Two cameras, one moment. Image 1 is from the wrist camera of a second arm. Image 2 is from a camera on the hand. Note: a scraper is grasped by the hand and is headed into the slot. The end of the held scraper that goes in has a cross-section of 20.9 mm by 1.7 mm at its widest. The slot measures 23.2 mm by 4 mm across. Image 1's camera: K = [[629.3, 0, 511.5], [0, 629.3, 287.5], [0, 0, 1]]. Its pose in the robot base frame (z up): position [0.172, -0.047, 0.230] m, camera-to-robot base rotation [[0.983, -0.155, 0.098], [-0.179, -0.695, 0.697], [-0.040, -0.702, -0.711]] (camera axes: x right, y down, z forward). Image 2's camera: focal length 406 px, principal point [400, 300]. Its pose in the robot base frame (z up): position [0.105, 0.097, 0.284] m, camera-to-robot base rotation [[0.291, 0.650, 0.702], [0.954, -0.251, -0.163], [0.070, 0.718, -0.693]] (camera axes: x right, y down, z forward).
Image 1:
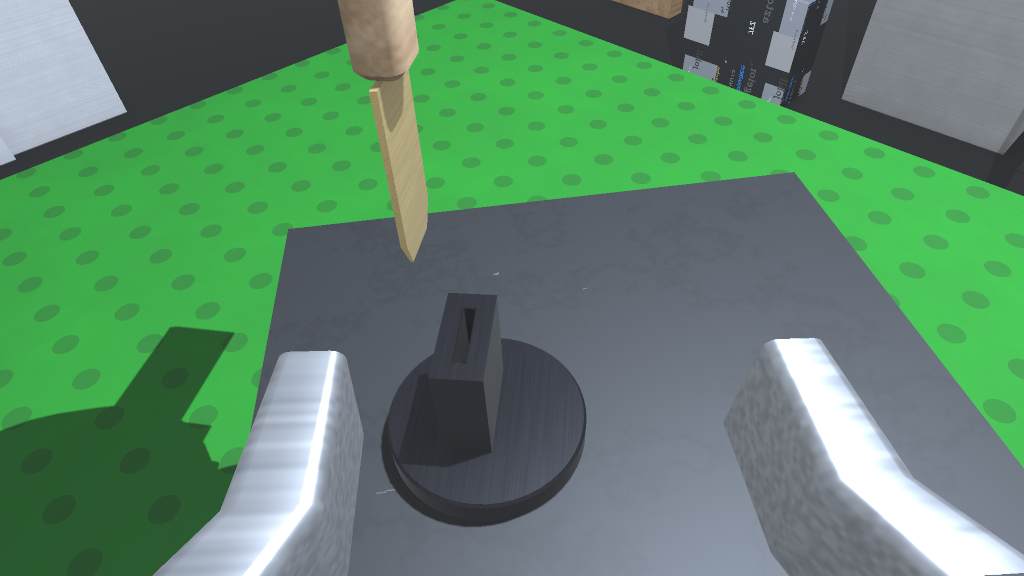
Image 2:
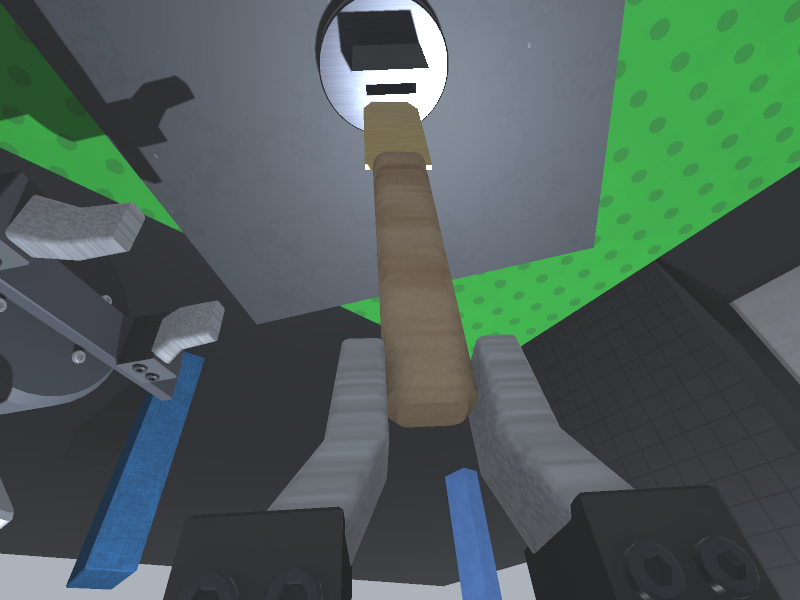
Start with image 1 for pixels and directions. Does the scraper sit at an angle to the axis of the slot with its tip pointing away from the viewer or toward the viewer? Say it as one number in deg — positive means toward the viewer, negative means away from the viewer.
-0.2
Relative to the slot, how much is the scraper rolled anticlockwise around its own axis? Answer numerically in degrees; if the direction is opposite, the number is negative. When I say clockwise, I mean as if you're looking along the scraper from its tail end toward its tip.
-3.5
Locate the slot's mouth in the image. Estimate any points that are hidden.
[464, 334]
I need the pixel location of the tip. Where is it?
[418, 244]
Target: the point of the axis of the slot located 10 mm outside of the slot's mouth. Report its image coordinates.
[461, 313]
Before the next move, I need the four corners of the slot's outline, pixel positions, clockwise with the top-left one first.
[463, 307], [475, 308], [465, 363], [452, 362]
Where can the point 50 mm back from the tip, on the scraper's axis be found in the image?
[388, 71]
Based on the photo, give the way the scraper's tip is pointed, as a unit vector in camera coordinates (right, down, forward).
[0.03, 0.70, 0.71]
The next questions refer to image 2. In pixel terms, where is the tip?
[389, 102]
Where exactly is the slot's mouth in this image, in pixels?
[391, 89]
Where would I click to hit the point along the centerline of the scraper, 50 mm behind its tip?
[398, 166]
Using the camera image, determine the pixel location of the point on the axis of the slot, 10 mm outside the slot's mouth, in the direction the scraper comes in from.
[392, 96]
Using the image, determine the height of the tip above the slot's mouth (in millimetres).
40.3 mm
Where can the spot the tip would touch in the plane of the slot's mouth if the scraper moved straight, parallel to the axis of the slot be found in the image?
[385, 69]
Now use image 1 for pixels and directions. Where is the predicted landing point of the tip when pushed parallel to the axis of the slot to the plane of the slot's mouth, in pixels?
[437, 338]
